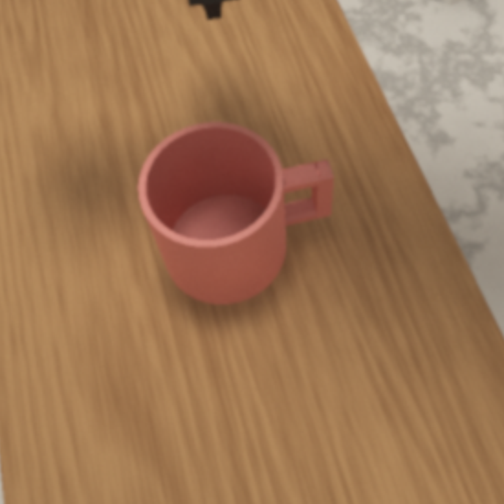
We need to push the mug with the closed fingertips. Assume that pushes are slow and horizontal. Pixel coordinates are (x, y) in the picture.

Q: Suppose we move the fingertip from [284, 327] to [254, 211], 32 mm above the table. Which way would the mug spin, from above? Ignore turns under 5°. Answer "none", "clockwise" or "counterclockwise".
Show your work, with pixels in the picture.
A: In the picture, it goes mostly up.
The center of mass is at [230, 218].
The push's line passes right of the center of mass.
Pushing up, right of the center of mass, turns it counterclockwise.
Answer: counterclockwise
